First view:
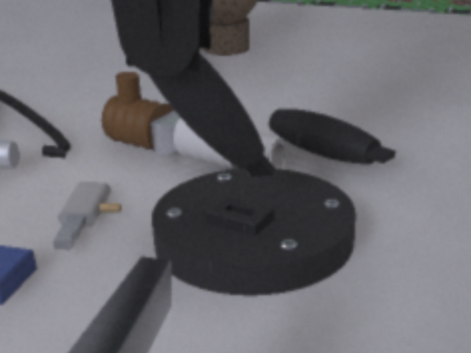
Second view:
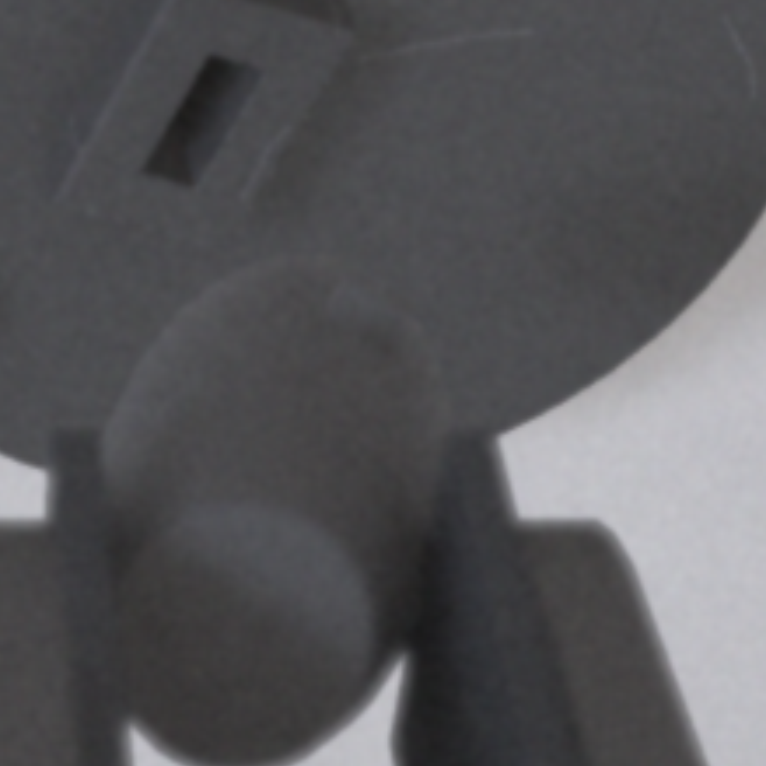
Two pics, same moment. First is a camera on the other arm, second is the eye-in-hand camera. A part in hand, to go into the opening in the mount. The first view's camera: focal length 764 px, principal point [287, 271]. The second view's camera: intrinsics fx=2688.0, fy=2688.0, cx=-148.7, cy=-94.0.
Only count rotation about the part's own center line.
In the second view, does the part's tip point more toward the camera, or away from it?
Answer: Away

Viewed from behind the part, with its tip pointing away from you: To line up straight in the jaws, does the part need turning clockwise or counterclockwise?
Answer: Counterclockwise
